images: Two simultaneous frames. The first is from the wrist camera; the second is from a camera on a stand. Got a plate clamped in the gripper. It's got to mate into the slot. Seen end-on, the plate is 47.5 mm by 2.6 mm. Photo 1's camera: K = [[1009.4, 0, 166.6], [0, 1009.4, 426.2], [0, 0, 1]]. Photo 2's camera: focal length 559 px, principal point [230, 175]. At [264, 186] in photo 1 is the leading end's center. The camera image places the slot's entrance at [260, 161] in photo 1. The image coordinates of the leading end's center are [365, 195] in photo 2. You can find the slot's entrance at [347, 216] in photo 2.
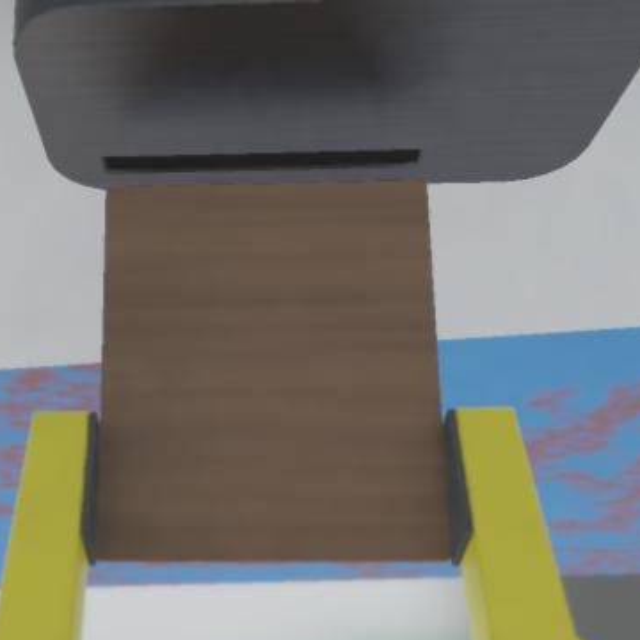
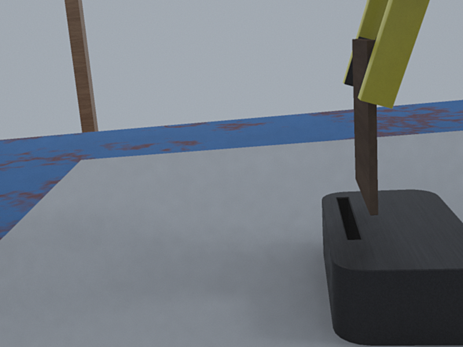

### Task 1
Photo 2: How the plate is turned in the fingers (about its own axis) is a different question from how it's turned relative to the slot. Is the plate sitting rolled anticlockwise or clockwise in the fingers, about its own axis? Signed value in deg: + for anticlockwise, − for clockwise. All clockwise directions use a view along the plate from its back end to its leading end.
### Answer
0
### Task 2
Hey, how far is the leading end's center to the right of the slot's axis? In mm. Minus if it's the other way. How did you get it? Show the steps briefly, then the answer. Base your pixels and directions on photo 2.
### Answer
Leading end at [365, 195], slot at [347, 216]
Gap along the axis ≈ 7.9 mm
Pushed straight in, it lands at [365, 215]
Its miss has a component of 17.9 px to the right
Scale that way ≈ 2.75 px/mm
Offset = 17.9 / 2.75 = 6.5 mm
Final answer: 6.5
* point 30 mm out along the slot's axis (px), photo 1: [264, 341]
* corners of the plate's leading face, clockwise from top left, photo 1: [105, 186], [427, 179], [423, 187], [107, 194]
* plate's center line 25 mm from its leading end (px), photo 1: [267, 345]
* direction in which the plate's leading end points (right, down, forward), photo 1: [0.01, -0.97, 0.25]
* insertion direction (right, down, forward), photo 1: [0.01, -0.97, 0.26]
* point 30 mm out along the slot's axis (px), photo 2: [346, 137]
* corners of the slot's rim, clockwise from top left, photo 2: [337, 197], [348, 197], [361, 239], [347, 239]
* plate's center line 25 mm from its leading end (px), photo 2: [364, 128]
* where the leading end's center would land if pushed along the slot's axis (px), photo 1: [263, 139]
